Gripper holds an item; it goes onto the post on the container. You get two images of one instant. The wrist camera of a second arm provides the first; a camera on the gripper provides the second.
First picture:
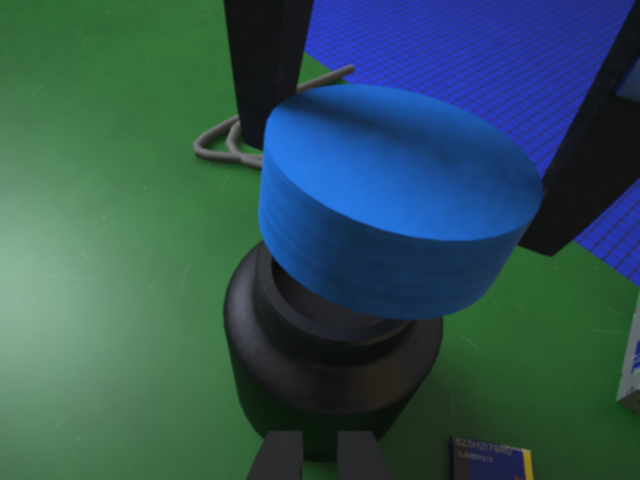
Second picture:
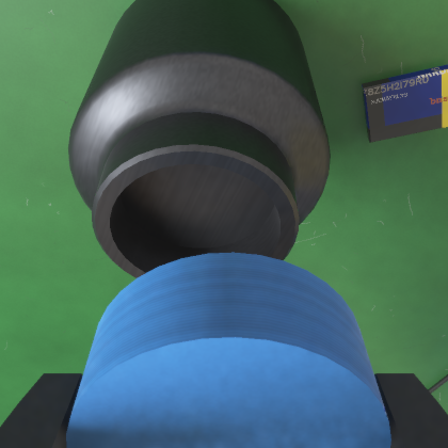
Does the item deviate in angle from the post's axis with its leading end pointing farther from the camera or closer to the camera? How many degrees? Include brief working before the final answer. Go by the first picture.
If it were straight, the item would be seen about 42° from end-on
It's seen about 52° from end-on
Its back end leans 52 - 42 = 10° farther from the camera, so its leading end points closer to the camera
So: closer, 10°
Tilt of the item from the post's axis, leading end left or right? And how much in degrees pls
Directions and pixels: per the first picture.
left, 2°
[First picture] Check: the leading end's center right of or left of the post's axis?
right
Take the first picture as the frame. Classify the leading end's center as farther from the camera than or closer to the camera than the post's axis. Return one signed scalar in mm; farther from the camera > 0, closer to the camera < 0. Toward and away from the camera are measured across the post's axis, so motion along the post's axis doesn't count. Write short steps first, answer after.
The first picture: leading end at [379, 223], post at [342, 264]
The second picture: leading end at [228, 358], post at [195, 231]
Let g be the gap along the axis, d the offset away from the first picture's camera, and s the offset to the right in the first picture
s ≈ 7.0 mm
In the first picture it looks 11.4 mm out along the axis: 0.58 g + 0.81 d - 0.04 s = 11.4
In the second picture it looks 27.0 mm out along the axis: 0.72 g - 0.67 d - 0.19 s = 27.0
Solving: g = 31.7 mm, d = -8.3 mm
So: -8.3
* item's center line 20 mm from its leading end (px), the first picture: [402, 151]
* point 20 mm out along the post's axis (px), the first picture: [351, 222]
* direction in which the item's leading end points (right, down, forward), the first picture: [-0.15, 0.73, 0.67]
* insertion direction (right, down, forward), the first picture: [-0.08, 0.61, 0.79]
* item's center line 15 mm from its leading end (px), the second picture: [228, 422]
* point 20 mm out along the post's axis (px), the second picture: [191, 294]
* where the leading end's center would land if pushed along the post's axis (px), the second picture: [228, 249]
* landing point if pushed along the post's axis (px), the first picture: [360, 292]
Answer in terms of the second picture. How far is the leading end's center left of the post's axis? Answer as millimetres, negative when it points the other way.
-8.8
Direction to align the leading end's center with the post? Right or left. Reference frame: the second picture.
left
